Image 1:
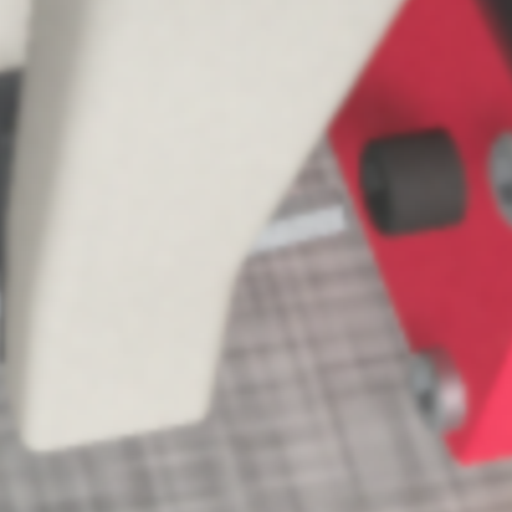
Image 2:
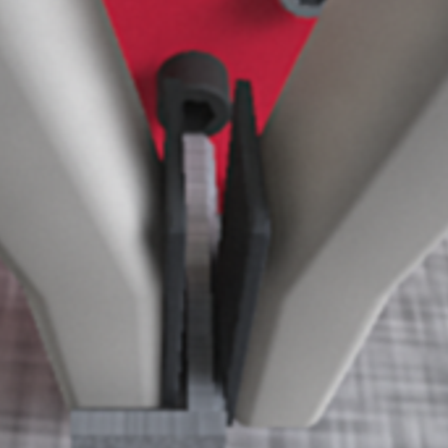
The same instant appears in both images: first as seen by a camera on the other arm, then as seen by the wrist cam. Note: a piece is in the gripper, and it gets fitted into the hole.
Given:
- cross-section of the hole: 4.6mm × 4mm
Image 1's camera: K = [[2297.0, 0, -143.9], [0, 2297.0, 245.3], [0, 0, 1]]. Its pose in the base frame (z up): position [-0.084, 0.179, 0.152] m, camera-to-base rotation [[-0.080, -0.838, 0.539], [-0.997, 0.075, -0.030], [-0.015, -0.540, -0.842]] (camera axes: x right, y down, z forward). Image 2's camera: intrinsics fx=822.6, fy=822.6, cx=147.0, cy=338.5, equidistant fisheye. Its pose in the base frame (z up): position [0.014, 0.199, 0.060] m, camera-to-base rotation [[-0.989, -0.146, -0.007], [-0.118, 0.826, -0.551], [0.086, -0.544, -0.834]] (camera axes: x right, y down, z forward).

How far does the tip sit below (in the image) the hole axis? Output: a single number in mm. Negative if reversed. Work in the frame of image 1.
1
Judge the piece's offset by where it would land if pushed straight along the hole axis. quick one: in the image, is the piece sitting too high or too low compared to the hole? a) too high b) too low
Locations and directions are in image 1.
b
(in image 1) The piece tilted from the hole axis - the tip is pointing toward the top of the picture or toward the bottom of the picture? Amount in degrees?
4 degrees up
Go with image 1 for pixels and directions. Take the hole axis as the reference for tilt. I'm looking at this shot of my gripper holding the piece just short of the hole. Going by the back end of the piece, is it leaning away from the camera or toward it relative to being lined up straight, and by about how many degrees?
Away from the camera, 6°
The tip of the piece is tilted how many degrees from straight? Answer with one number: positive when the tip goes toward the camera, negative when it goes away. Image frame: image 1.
+6°
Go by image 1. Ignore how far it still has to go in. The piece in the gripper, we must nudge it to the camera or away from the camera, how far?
To the camera, 2 mm.
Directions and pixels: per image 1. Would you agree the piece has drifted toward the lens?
No
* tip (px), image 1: [340, 208]
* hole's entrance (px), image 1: [374, 189]
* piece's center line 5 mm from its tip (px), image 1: [278, 224]
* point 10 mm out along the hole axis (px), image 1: [248, 212]
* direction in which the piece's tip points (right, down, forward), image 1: [0.97, -0.24, -0.01]
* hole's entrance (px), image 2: [194, 115]
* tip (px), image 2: [193, 144]
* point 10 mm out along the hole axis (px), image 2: [198, 185]
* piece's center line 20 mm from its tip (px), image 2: [197, 318]
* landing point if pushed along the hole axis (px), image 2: [192, 128]
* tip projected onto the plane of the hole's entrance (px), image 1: [370, 203]
